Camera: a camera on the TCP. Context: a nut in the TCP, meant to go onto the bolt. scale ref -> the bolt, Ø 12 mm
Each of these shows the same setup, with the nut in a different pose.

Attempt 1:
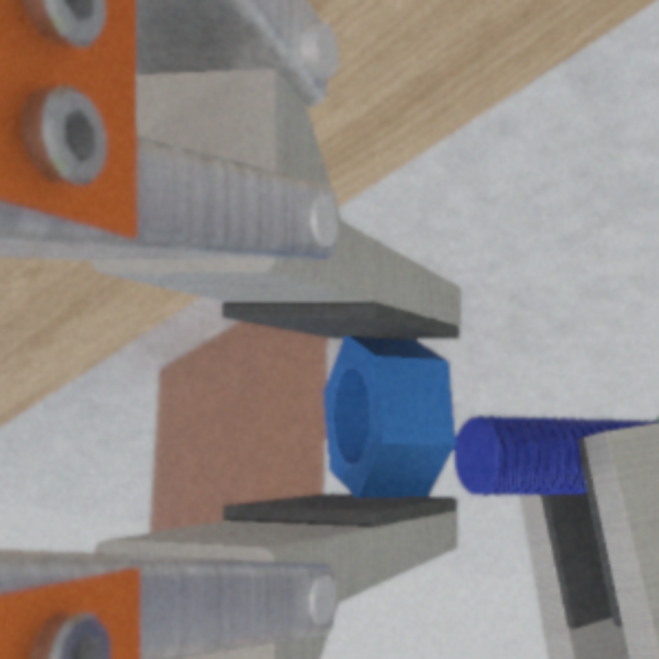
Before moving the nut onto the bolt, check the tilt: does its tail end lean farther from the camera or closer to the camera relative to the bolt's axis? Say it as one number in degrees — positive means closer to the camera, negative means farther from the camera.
-6
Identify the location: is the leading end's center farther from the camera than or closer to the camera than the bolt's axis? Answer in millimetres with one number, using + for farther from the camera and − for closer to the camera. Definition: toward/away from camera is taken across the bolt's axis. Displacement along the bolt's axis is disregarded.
-3.6
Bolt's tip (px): (473, 455)
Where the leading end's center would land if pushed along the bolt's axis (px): (487, 419)

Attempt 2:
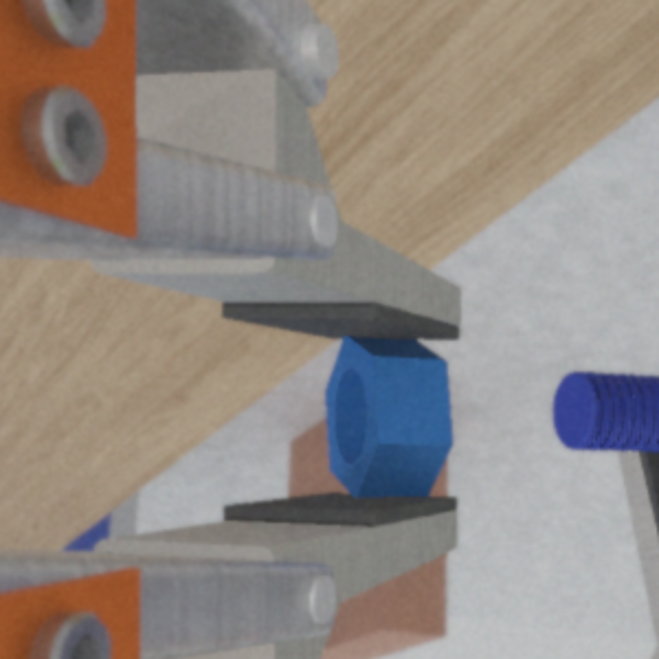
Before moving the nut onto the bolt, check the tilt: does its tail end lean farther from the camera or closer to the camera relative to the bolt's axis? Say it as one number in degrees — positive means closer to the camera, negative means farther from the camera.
-2
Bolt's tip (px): (571, 410)
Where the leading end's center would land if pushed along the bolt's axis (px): (571, 422)

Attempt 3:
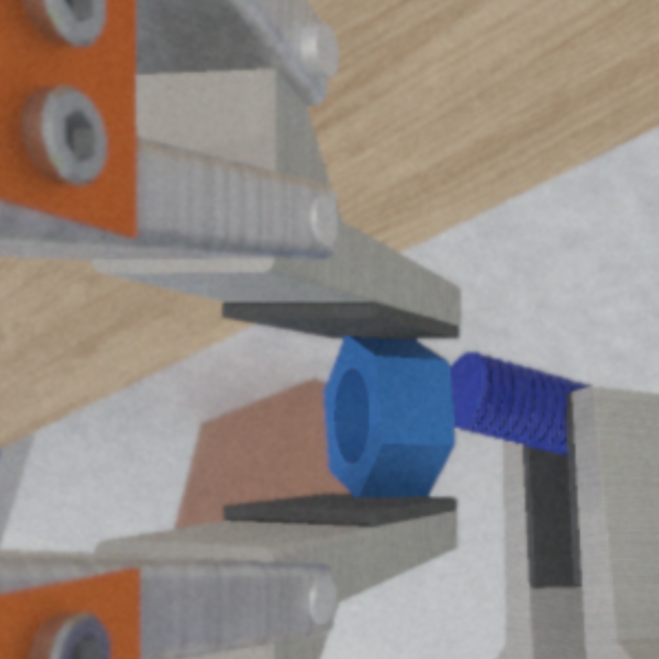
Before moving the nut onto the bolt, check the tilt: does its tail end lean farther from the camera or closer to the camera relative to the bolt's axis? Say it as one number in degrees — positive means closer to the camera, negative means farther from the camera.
-3
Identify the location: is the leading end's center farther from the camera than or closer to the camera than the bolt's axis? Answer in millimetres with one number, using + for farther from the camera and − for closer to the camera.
-8.0
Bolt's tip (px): (460, 389)
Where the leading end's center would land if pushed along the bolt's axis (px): (480, 431)

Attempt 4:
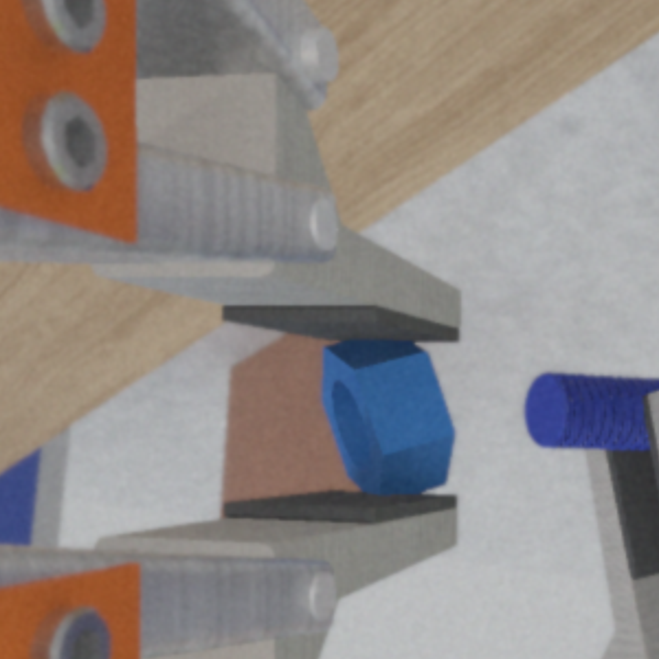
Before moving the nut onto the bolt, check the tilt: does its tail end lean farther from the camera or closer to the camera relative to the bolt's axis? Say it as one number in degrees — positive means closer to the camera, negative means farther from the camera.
-7
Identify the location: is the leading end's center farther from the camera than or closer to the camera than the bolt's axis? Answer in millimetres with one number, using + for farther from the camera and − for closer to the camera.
-6.7
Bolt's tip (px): (543, 410)
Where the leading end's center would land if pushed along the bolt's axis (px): (568, 411)

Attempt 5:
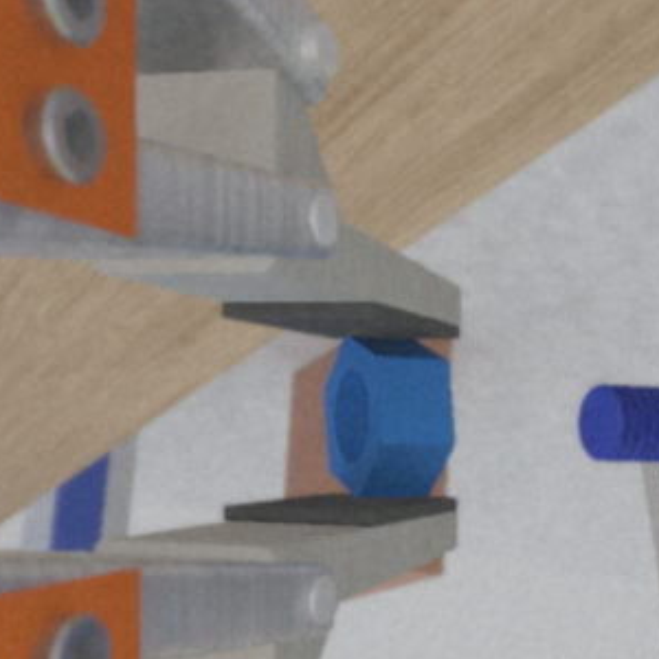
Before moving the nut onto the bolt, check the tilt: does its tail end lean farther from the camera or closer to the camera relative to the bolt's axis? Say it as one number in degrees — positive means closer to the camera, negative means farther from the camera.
0
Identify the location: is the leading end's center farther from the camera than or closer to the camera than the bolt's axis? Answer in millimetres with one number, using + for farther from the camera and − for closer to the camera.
0.0
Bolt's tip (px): (597, 422)
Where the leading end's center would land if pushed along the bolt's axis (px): (597, 422)

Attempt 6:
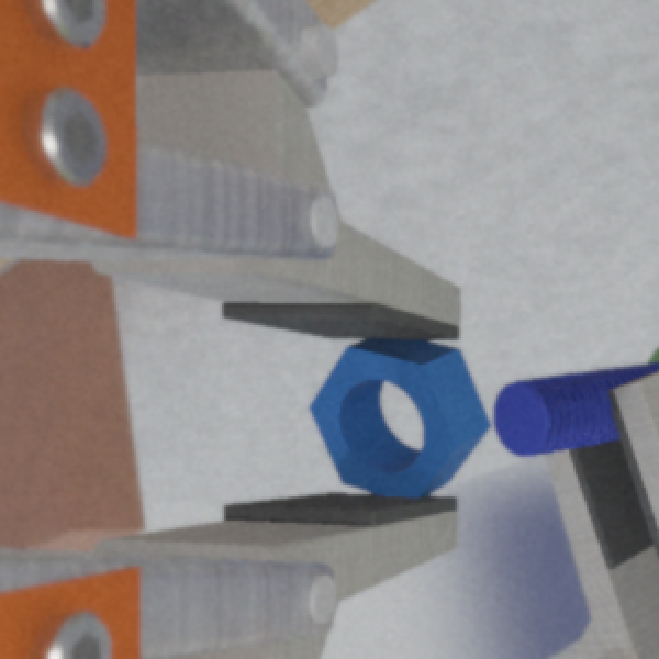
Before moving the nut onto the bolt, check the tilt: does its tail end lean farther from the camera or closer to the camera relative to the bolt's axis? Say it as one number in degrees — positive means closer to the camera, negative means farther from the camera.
17
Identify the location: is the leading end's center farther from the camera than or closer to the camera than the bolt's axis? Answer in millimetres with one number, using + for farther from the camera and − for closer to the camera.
-0.5
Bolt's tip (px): (518, 419)
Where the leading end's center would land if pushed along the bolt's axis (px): (516, 393)

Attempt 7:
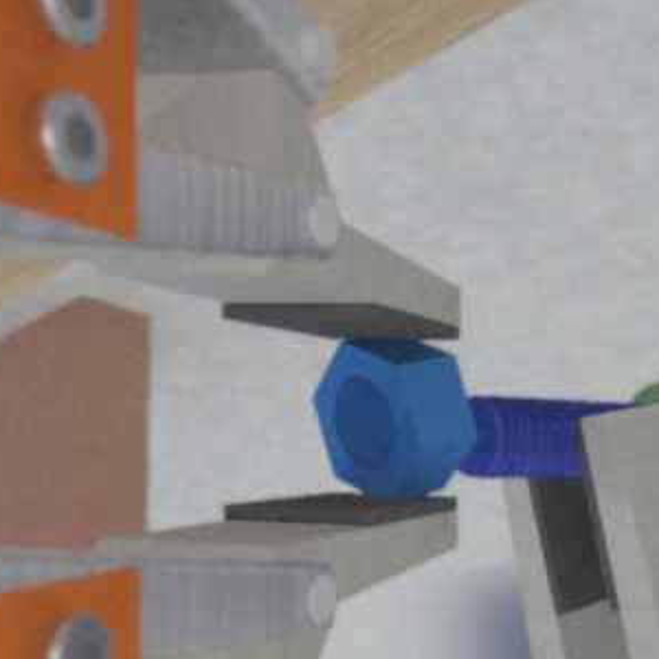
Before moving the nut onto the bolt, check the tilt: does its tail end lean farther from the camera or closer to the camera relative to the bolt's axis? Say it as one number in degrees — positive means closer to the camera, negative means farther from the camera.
2
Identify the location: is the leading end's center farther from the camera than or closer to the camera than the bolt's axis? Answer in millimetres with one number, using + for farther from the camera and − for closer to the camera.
2.8
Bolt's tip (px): (471, 436)
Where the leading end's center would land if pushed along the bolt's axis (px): (458, 412)

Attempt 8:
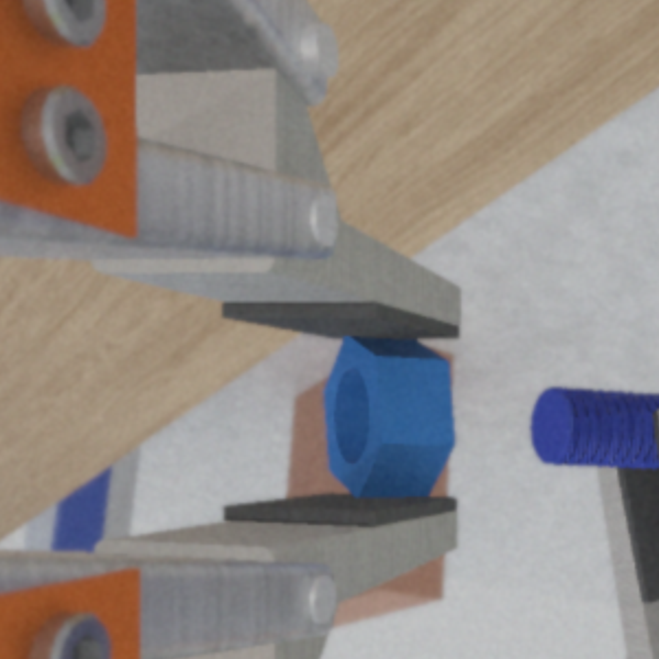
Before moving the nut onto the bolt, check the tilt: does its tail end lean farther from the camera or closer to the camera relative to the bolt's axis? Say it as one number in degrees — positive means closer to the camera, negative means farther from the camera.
0
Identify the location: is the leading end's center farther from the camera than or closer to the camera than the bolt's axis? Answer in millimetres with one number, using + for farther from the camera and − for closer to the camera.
-2.1
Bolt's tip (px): (548, 426)
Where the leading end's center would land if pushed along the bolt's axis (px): (555, 424)
